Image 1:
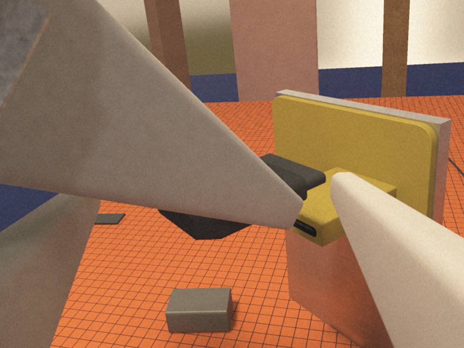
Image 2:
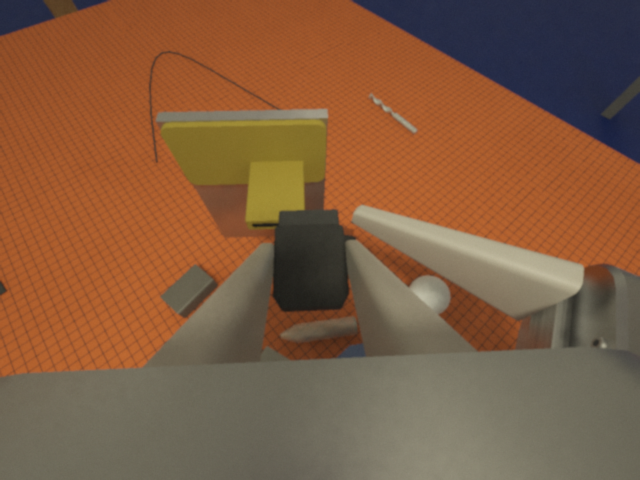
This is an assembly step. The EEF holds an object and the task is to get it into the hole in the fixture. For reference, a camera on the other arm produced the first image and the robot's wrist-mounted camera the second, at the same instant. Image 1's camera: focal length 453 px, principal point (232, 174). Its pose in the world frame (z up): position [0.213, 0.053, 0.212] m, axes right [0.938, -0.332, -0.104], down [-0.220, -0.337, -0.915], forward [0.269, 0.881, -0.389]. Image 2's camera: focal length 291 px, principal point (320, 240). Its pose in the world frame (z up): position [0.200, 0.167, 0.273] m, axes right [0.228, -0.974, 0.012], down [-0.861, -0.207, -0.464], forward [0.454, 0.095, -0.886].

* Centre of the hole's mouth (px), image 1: (291, 220)
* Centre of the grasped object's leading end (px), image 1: (295, 167)
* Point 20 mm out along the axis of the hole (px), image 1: (256, 237)
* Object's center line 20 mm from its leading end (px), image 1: (251, 184)
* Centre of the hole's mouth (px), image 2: (276, 224)
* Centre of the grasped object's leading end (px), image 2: (308, 211)
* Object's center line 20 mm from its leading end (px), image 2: (309, 247)
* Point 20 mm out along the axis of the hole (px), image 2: (275, 252)
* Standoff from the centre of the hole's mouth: 14.8 mm
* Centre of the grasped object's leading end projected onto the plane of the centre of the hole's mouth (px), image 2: (307, 188)
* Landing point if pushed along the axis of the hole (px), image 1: (324, 155)
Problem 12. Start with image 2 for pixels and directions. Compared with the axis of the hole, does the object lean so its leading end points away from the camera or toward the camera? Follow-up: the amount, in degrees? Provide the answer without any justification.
0 degrees
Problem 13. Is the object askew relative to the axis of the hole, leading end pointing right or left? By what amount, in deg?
0 degrees
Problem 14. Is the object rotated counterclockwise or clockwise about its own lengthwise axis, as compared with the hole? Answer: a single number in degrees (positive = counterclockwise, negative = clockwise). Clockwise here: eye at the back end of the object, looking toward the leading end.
0
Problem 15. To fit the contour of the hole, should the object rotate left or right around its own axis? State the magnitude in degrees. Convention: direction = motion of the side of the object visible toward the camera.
0 degrees
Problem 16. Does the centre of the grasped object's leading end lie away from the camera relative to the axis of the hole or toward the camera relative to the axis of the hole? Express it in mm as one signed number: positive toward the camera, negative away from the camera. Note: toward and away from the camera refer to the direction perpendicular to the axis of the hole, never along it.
38.2
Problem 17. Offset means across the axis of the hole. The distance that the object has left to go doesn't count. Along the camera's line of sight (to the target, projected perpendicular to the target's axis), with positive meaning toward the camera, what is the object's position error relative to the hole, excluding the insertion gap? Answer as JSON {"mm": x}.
{"mm": 38.2}
